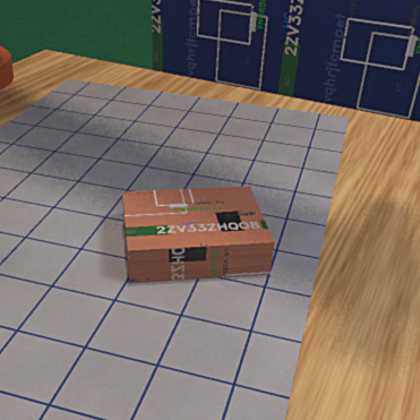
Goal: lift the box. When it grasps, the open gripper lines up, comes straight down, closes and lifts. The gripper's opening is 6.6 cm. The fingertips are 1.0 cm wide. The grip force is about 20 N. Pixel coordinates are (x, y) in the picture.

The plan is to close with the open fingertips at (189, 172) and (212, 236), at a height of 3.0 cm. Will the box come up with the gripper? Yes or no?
No
